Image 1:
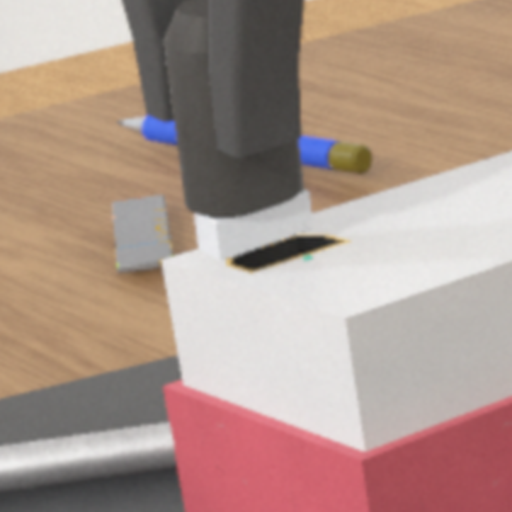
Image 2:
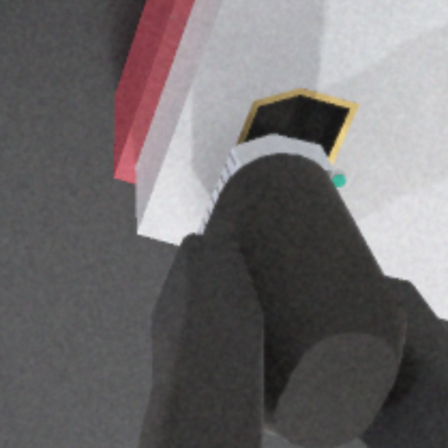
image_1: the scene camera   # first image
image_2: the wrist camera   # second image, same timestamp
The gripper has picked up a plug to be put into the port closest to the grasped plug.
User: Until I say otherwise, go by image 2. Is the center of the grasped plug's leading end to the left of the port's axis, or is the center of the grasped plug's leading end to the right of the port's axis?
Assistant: Left

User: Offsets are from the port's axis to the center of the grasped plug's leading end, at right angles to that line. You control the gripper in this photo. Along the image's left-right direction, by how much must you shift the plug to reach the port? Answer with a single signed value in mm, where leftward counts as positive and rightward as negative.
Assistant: -5.0 mm

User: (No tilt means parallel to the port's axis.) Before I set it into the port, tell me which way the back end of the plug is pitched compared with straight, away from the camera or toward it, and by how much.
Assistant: Away from the camera by 6°

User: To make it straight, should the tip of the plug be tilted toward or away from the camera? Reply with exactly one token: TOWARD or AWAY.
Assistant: AWAY

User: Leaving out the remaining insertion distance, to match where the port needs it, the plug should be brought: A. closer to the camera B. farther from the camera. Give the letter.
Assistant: A

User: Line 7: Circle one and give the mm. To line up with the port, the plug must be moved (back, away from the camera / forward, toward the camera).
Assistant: Forward, toward the camera, 2.6 mm
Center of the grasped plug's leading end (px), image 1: (249, 236)
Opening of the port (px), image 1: (281, 251)
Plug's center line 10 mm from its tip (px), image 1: (243, 188)
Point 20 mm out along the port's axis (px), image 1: (265, 152)
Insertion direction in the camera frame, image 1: [0.08, 0.92, 0.39]
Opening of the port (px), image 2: (280, 164)
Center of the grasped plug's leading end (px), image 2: (252, 199)
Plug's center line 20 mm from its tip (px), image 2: (282, 270)
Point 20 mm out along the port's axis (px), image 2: (296, 222)
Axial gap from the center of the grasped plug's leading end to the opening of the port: 0.40 cm
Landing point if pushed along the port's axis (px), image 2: (250, 188)
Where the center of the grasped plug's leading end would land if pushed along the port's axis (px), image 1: (252, 255)

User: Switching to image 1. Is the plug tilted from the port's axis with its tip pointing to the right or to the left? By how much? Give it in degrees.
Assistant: 3 degrees left

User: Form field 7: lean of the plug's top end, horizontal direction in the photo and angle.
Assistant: Right, 3°

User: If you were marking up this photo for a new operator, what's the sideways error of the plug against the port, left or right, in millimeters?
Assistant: Left, 5.7 mm

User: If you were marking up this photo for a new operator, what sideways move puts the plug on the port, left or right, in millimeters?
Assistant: Right, 5.7 mm
